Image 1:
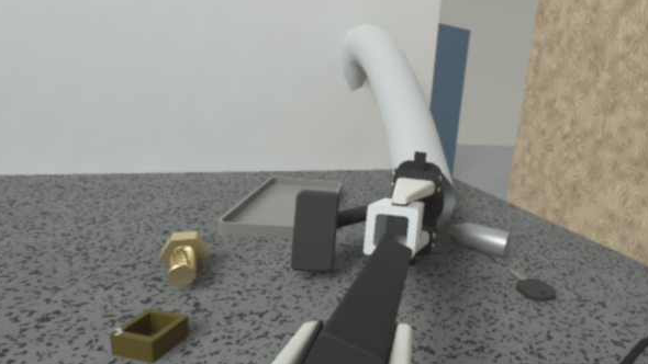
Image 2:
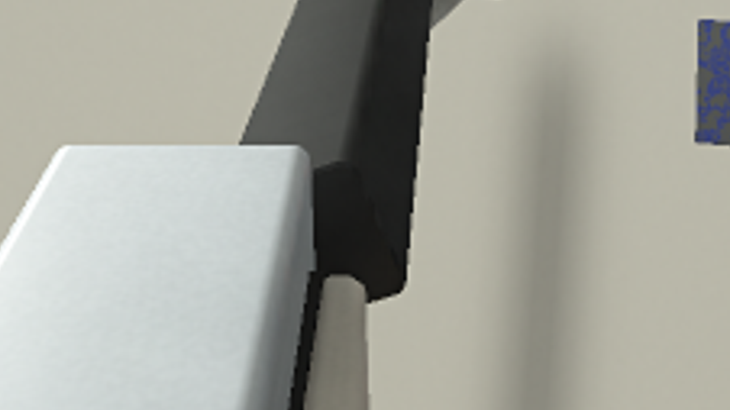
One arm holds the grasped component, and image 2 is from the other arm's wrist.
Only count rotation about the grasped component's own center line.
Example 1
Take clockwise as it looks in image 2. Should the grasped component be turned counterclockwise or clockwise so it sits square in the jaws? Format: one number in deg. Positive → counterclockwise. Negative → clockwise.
-26
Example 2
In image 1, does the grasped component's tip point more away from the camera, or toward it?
Away
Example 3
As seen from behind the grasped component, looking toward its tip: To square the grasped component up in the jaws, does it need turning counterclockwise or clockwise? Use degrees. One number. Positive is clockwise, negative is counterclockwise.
-26
